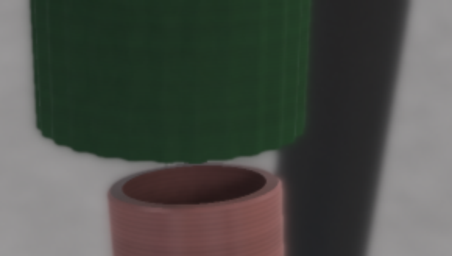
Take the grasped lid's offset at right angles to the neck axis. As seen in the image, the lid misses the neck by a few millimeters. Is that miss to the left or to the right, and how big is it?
To the left, 1.3 mm
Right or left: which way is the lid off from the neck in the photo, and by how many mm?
Left, 1.3 mm
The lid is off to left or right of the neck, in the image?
Left
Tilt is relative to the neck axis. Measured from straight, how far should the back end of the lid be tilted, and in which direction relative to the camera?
3°, away from the camera
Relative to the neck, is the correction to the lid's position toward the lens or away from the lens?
Toward the lens
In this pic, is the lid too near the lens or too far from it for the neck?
Too far
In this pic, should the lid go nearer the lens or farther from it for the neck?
Nearer
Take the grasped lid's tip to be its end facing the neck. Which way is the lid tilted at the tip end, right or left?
Left
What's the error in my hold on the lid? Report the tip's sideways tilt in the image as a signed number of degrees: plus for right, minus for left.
-4°
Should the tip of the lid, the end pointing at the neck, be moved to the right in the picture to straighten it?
Yes
